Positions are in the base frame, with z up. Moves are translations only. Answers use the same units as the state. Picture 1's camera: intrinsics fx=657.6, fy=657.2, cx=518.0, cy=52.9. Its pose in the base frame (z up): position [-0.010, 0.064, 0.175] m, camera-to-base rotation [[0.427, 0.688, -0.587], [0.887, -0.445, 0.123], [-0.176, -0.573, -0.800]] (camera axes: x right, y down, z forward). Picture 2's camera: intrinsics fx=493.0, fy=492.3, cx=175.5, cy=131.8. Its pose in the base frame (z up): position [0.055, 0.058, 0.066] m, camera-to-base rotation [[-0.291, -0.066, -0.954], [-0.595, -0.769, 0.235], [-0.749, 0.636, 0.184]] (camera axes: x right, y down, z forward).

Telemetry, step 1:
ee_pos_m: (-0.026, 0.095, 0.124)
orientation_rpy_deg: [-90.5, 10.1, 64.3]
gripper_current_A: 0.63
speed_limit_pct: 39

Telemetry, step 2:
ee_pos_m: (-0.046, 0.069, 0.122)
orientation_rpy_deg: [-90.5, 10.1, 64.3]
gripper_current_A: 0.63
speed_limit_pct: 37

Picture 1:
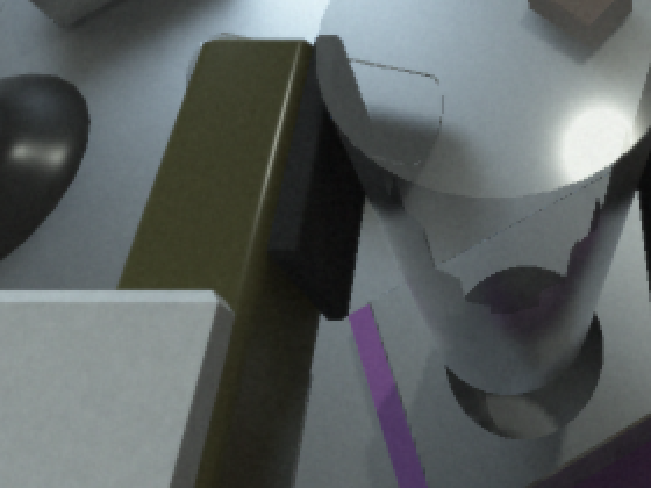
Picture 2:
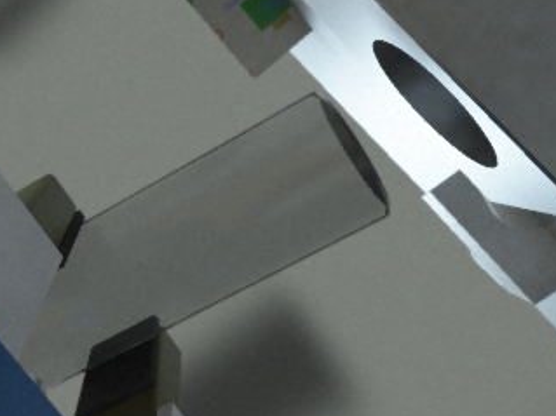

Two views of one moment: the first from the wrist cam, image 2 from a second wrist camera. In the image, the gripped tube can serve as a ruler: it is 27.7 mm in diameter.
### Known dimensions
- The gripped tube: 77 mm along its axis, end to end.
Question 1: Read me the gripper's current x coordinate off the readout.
-0.046
